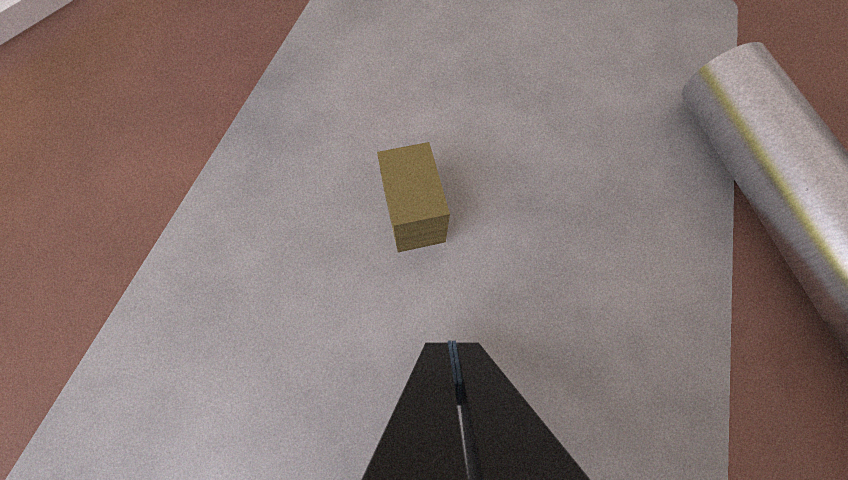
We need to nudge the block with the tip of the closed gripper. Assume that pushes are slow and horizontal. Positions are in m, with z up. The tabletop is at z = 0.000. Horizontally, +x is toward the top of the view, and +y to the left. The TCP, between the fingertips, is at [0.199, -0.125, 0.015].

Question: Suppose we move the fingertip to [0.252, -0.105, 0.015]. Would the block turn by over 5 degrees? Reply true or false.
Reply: true

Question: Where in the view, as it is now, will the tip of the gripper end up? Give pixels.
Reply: [396, 208]

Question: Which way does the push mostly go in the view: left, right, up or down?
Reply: up
